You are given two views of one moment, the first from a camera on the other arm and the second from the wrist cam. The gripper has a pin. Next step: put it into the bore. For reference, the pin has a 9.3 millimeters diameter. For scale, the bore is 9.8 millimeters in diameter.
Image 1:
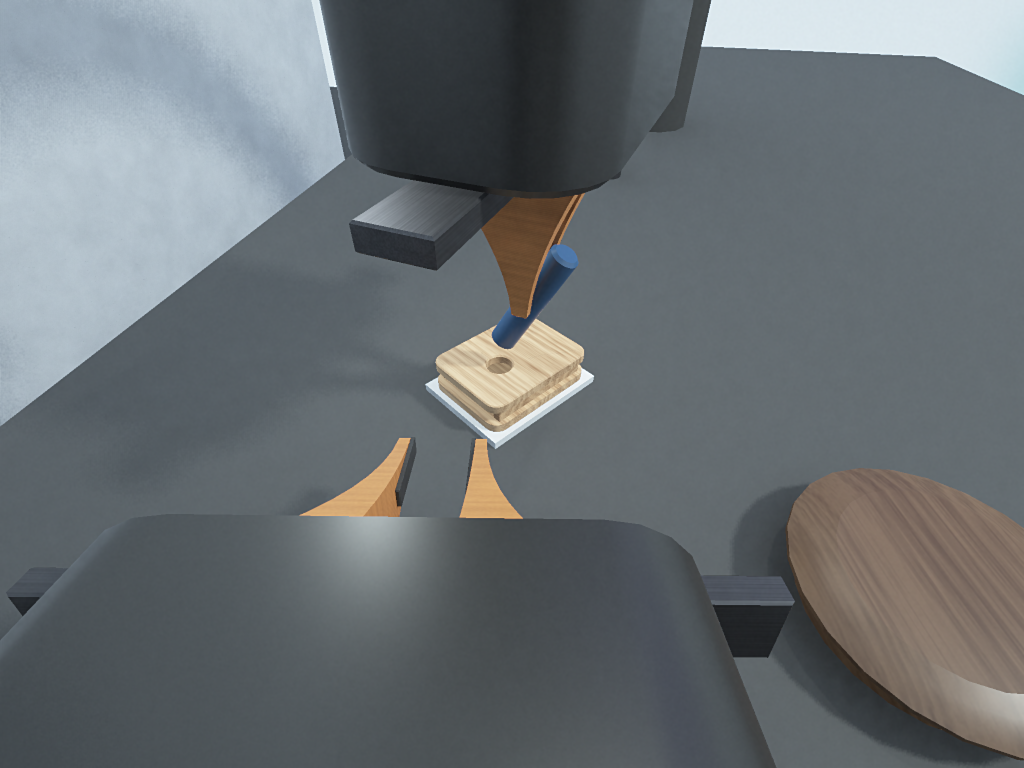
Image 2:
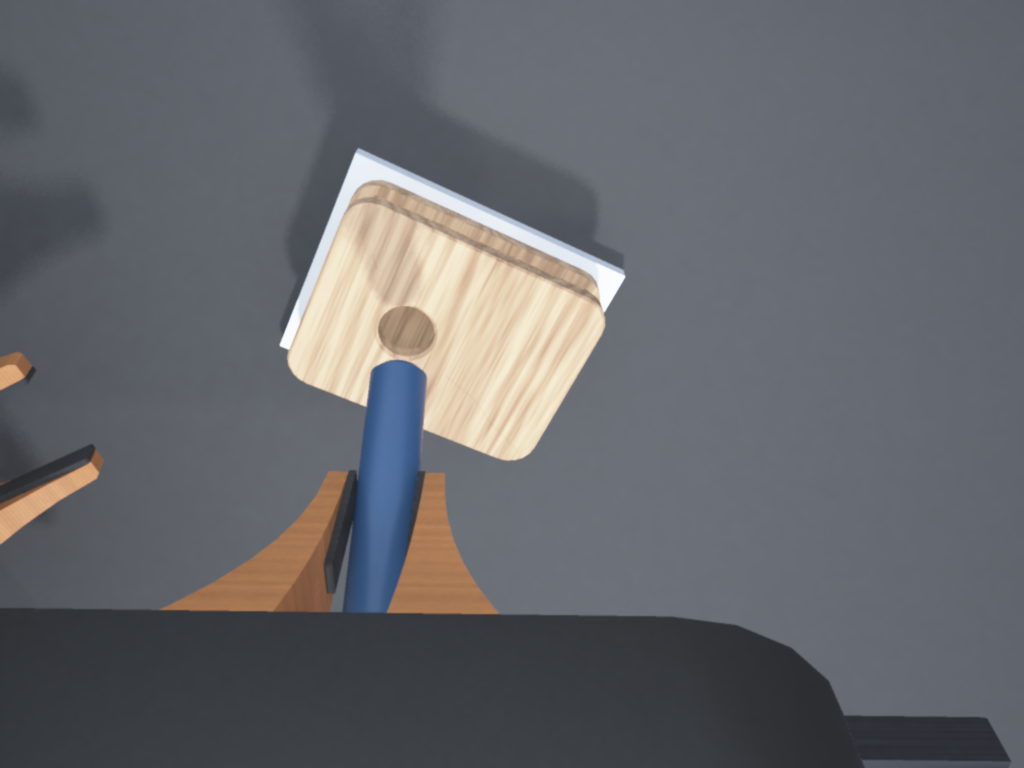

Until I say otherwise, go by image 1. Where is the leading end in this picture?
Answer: (502,340)
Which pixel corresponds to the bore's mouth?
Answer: (499,364)
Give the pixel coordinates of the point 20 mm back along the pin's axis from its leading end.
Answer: (529,304)
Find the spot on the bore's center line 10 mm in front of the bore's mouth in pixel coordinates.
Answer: (499,342)
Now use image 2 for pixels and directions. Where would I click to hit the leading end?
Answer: (399,371)
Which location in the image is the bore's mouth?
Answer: (405,333)
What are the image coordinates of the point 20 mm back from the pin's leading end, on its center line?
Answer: (388,483)
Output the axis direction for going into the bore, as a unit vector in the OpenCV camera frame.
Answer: [0.00, -0.50, 0.86]
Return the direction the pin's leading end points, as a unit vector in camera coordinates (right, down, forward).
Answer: [0.02, -0.86, 0.52]
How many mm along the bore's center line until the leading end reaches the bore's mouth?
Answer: 11.4 mm
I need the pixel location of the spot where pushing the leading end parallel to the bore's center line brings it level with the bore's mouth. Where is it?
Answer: (406,339)
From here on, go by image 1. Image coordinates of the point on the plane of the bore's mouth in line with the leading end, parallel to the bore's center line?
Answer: (502,364)
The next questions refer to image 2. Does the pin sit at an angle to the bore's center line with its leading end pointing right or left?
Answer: left
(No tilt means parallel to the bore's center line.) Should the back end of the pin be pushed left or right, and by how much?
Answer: Left, 6°
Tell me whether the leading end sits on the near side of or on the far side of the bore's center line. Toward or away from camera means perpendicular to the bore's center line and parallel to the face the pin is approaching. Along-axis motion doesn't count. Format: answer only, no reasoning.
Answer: far side
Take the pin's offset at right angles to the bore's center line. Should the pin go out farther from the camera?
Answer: No
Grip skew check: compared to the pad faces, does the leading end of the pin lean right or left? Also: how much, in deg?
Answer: 0°
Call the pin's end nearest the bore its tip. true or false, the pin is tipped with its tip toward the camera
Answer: true
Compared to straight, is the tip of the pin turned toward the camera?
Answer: Yes
